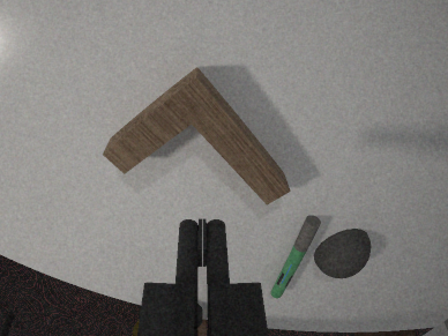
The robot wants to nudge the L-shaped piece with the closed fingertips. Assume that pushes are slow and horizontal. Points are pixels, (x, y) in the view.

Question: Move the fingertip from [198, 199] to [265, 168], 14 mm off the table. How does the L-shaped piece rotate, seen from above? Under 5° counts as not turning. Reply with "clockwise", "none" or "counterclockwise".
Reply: counterclockwise
